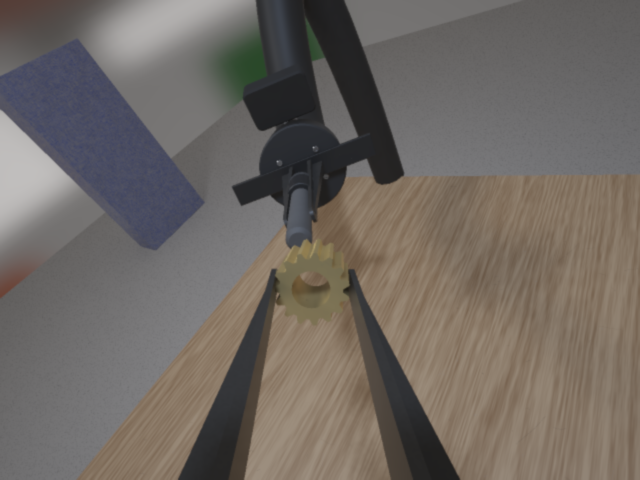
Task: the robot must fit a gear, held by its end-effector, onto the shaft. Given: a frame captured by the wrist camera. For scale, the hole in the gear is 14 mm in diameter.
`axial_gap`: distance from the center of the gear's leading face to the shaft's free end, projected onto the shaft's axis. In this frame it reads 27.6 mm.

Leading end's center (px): (315, 270)
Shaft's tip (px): (298, 241)
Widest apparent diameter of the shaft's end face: 19 px
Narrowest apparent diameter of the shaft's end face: 17 px
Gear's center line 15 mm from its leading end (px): (312, 282)
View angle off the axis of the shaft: 25.1°
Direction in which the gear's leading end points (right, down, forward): [0.06, -0.22, 0.97]
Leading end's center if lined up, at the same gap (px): (297, 268)
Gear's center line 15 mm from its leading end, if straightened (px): (316, 289)
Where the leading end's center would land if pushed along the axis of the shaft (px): (314, 242)
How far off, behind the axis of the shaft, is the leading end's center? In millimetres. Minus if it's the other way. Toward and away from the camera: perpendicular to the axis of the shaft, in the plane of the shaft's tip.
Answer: +0.7
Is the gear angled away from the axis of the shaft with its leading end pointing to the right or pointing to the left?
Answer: Right
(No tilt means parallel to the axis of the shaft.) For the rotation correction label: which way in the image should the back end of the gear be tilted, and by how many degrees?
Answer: Right, 5.3°
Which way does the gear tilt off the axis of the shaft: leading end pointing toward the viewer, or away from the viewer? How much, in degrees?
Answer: 12.1° away
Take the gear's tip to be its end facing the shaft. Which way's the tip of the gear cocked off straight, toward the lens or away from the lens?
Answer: Away
